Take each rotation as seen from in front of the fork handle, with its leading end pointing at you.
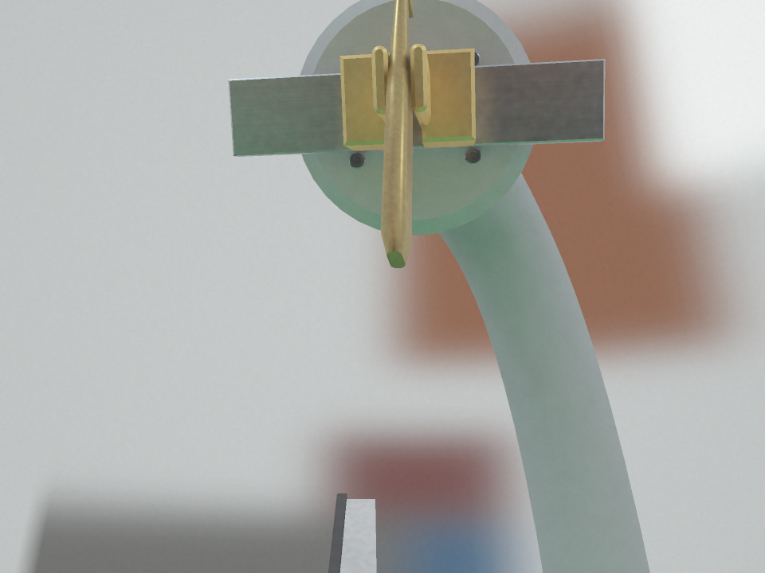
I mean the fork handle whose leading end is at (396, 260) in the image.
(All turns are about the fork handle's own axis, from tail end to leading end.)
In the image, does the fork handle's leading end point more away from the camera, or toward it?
Toward
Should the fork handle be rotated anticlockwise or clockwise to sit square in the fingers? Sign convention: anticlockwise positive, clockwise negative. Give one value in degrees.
-6
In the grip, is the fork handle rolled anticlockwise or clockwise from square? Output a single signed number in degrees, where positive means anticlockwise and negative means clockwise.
+6
